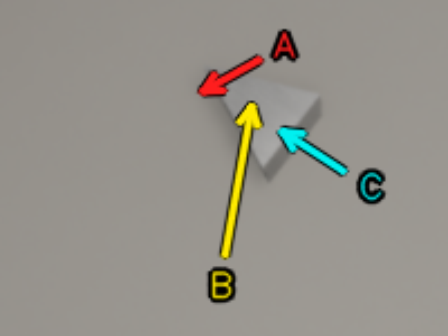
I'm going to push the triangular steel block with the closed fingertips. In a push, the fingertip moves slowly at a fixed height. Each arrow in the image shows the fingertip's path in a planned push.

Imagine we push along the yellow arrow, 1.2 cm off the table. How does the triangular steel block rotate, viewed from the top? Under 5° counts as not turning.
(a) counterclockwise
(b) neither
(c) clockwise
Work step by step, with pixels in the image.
The push goes from [225, 255] to [251, 106].
In the image, it goes mostly up.
The center of mass is at [265, 119].
The push's line passes left of the center of mass.
Pushing up, left of the center of mass, turns it clockwise.
Answer: c
